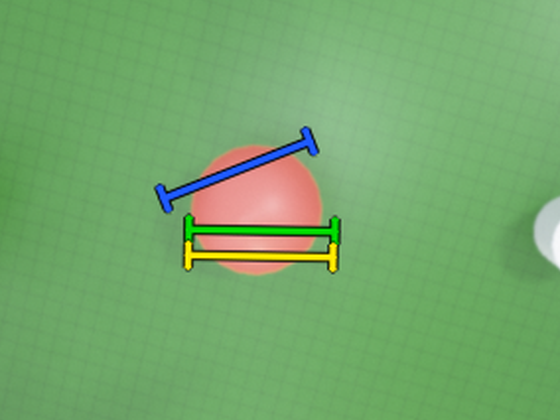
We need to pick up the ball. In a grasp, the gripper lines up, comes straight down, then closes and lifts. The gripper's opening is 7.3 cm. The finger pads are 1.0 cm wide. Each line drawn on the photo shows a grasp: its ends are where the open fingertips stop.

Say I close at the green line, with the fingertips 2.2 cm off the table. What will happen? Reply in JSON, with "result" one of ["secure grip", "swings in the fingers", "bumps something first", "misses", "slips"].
{"result": "secure grip"}
